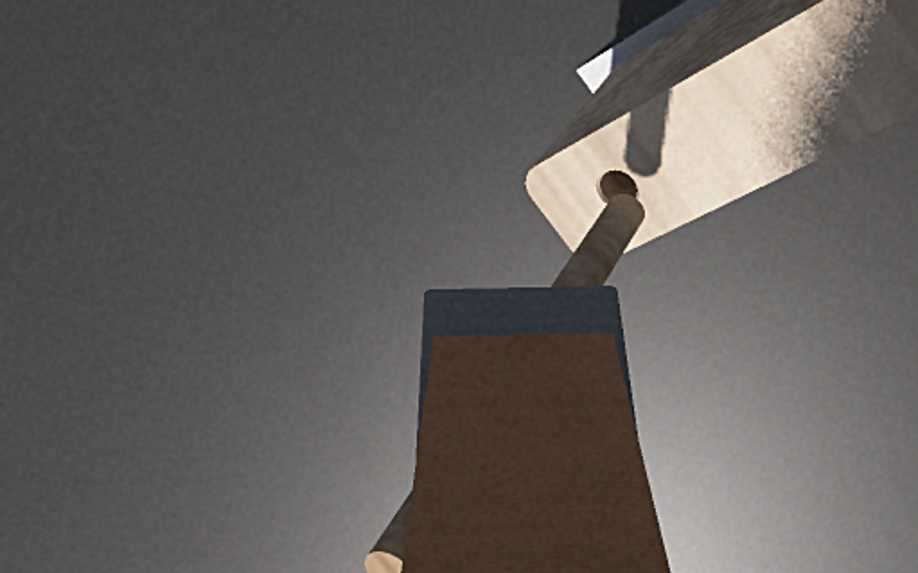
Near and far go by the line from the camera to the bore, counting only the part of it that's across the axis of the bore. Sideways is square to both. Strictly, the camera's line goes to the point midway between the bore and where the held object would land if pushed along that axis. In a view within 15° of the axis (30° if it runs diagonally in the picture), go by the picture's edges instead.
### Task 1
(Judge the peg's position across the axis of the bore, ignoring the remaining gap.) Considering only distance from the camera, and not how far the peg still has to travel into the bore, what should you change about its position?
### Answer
Move it farther from the camera
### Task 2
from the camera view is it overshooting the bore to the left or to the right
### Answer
to the right
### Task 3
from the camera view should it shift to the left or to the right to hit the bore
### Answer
to the left
